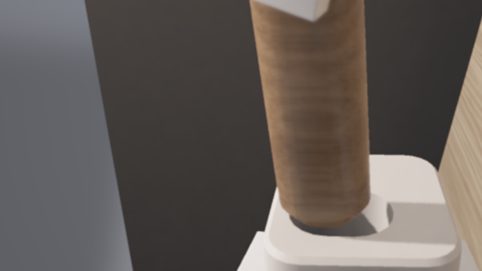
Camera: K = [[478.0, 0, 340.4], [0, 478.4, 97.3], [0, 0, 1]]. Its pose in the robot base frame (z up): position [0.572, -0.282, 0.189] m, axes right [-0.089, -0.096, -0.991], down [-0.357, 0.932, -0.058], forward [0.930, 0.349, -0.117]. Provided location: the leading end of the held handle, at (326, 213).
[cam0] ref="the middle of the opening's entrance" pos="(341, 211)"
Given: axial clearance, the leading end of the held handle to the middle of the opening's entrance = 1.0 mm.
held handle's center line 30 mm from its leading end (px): (312, 58)
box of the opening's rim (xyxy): [288, 189, 393, 236]
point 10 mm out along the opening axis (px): (341, 163)
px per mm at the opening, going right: 5.4
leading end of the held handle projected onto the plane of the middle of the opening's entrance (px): (326, 218)

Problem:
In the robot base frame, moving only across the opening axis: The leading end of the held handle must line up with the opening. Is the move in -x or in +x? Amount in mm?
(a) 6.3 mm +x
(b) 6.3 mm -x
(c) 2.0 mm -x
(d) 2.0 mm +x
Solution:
d

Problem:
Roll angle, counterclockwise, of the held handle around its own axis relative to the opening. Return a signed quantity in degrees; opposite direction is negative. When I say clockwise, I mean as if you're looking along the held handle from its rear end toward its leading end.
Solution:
-5

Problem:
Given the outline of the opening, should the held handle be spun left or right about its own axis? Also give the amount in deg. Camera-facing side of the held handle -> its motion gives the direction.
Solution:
right, 5°

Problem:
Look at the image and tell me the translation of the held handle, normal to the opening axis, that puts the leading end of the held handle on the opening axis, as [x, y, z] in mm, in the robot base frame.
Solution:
[2.0, -0.2, -2.8]

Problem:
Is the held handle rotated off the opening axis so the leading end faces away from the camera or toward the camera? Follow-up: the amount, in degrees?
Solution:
away, 6°

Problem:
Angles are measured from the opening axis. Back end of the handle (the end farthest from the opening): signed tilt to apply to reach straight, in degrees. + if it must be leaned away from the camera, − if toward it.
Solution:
6°

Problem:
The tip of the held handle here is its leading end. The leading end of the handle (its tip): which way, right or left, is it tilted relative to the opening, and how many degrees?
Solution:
Right, 4°

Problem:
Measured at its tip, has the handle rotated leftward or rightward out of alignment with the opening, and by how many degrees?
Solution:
Rightward, 4°

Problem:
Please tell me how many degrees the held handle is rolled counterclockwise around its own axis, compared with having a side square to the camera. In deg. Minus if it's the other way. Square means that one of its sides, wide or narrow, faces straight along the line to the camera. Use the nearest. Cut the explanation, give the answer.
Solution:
-11

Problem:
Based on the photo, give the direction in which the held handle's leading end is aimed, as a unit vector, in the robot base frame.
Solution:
[0.10, 0.98, -0.16]

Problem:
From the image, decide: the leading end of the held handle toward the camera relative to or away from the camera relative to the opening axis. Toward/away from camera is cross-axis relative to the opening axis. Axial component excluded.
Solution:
toward
